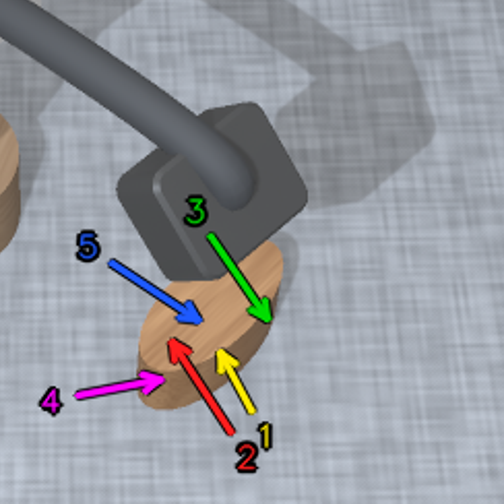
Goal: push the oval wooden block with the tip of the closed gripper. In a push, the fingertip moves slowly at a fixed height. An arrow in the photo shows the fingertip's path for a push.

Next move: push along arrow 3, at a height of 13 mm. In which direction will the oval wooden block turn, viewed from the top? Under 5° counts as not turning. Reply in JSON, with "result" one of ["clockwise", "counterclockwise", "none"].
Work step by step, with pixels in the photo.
The push goes from (210, 236) to (267, 318).
In the photo, it goes mostly down.
The center of mass is at (209, 323). Projected to the push's height, it's at (208, 327).
The push's line passes right of the center of mass.
Pushing down, right of the center of mass, turns it clockwise.
Answer: {"result": "clockwise"}
